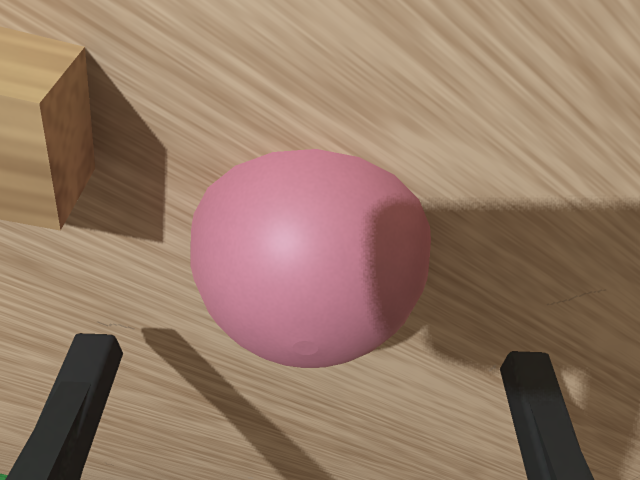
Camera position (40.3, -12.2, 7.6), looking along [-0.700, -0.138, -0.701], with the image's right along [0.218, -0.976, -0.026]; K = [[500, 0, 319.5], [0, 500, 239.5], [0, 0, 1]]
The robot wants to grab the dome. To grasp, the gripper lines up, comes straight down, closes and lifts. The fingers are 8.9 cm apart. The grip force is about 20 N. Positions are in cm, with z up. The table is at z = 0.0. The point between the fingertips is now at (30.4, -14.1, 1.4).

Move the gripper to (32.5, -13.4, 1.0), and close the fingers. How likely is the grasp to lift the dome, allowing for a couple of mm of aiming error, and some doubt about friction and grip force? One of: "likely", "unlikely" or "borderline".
borderline
